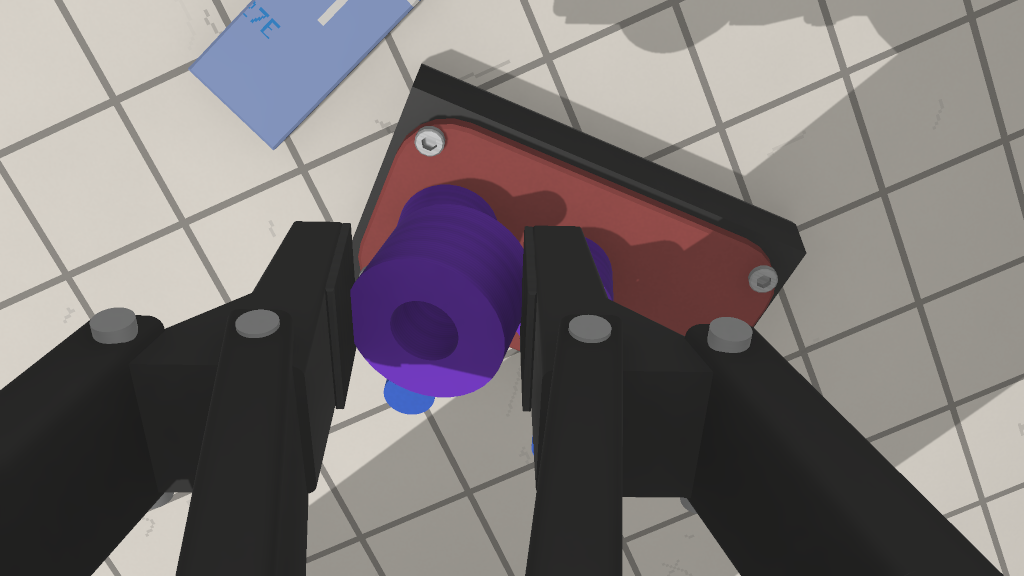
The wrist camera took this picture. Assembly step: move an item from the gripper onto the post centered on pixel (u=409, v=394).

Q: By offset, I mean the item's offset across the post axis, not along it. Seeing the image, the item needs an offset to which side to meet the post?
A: The left
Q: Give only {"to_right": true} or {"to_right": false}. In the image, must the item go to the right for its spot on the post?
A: {"to_right": false}
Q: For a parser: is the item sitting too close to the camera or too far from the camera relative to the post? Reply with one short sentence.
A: It is too close to the camera.
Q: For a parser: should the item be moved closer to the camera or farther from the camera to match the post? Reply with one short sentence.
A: It should be moved farther from the camera.
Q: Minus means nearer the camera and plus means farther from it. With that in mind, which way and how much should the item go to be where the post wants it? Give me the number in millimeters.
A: +33.4 mm
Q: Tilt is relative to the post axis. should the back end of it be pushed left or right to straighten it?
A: right
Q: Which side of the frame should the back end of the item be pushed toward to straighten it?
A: Right
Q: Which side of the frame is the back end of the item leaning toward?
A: Left
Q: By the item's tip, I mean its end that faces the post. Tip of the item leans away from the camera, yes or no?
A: No
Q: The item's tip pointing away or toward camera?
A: toward
